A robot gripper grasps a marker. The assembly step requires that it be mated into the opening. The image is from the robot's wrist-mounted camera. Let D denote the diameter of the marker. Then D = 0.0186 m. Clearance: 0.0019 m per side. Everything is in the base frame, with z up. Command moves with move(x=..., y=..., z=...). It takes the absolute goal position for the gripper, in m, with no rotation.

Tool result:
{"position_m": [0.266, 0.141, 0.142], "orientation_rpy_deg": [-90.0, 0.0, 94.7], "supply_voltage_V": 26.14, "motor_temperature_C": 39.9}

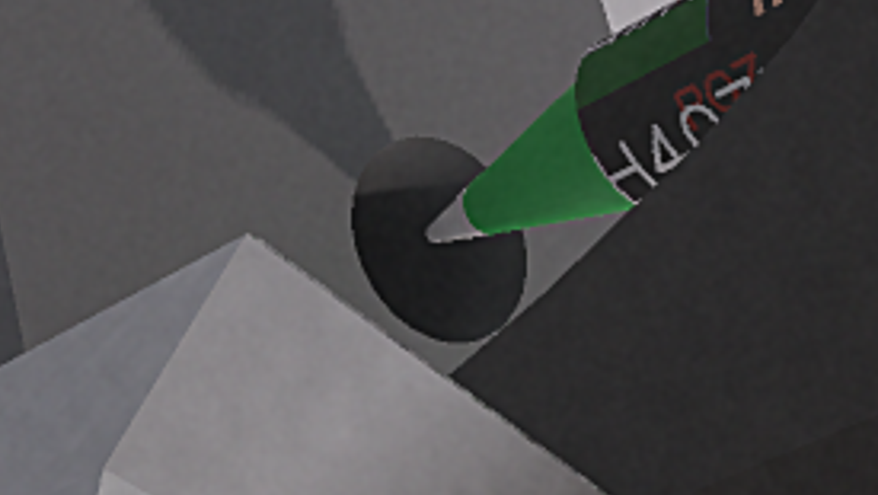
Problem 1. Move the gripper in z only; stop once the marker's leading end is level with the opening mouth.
move(x=0.266, y=0.141, z=0.142)
